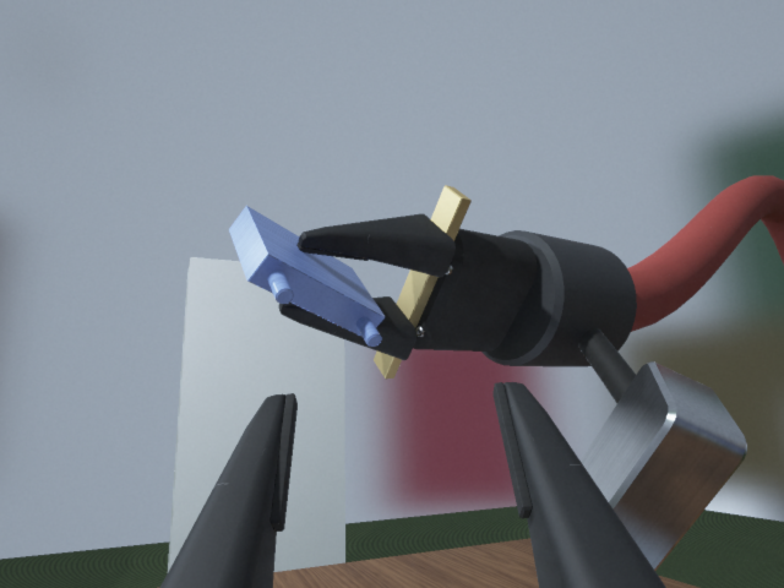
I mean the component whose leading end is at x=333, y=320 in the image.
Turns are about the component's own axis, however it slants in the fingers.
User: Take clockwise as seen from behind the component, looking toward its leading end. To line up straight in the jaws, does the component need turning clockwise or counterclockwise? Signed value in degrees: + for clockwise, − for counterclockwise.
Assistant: 21
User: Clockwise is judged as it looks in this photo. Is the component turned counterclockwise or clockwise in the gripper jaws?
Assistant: Clockwise
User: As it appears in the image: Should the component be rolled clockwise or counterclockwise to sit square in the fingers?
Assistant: Counterclockwise
